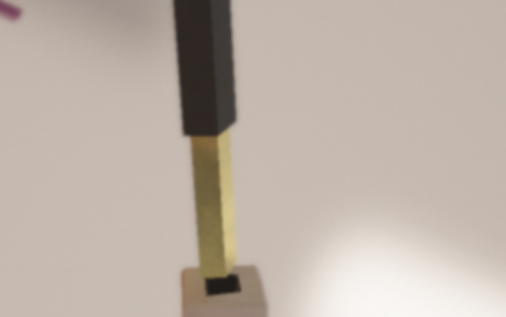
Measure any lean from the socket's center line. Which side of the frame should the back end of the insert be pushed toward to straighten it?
Right
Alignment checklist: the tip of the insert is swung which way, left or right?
right
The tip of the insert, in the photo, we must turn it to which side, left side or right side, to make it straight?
left
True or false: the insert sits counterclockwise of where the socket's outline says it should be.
False.
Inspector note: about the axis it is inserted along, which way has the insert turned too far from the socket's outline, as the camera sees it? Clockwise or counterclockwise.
clockwise
